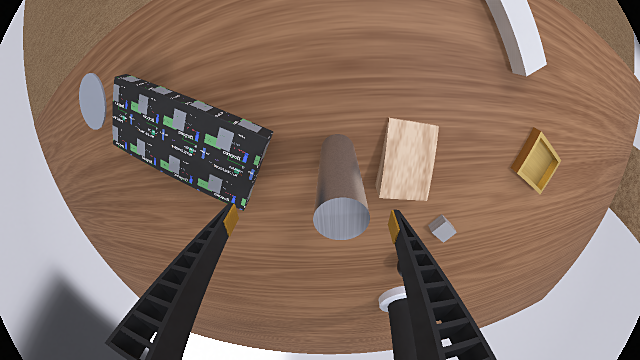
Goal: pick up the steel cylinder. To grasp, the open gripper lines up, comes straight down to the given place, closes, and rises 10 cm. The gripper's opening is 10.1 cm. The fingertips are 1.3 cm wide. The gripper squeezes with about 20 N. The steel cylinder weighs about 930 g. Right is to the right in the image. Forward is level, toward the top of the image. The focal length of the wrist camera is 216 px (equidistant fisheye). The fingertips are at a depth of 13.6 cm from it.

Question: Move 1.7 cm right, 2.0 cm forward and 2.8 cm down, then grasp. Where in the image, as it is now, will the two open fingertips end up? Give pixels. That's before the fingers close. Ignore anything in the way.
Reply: (267, 166) and (408, 170)

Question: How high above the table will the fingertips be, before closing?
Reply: 8.7 cm

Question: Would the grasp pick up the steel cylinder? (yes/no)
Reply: no
